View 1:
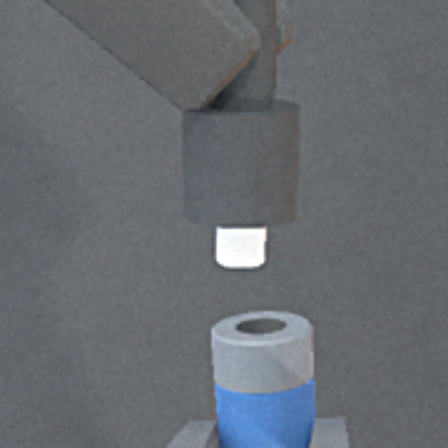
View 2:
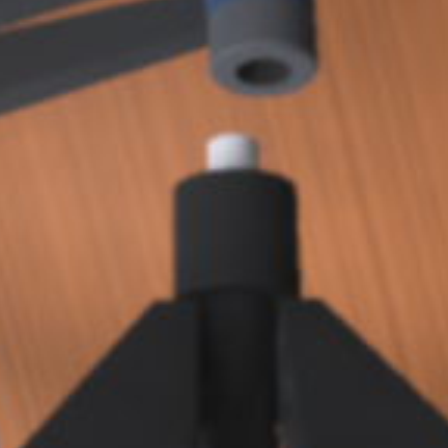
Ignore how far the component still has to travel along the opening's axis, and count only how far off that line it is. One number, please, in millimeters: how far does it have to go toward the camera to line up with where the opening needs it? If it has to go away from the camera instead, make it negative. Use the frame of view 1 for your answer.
-3.0 mm
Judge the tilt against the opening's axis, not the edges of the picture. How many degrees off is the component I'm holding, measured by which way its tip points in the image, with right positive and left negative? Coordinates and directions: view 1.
-3.6°
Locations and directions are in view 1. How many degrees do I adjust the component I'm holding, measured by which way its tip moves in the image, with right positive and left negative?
3.6°
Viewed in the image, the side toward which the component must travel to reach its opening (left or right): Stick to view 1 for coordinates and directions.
Right
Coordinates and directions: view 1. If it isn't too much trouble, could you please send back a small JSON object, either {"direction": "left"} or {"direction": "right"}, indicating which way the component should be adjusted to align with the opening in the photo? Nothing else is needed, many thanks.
{"direction": "right"}
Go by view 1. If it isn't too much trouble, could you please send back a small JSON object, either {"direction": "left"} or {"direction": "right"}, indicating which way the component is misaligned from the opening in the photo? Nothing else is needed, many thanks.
{"direction": "left"}
